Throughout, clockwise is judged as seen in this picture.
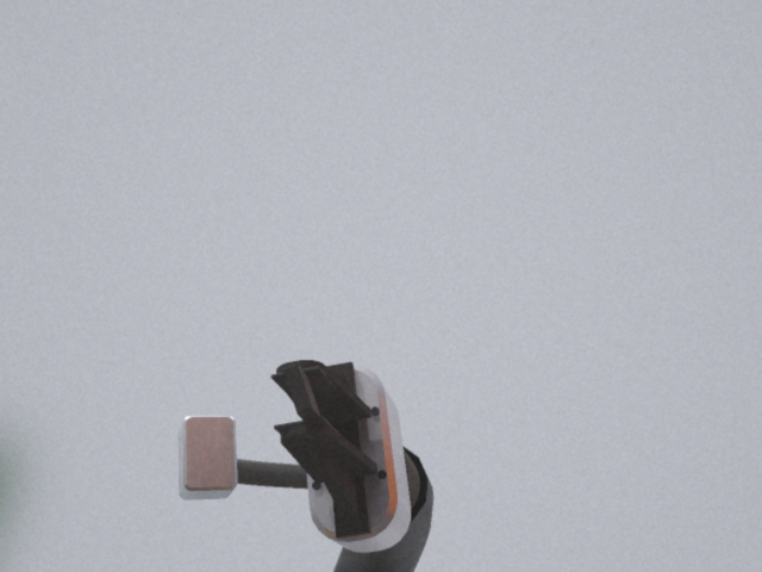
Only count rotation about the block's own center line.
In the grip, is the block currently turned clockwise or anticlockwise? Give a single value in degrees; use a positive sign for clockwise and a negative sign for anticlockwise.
-13
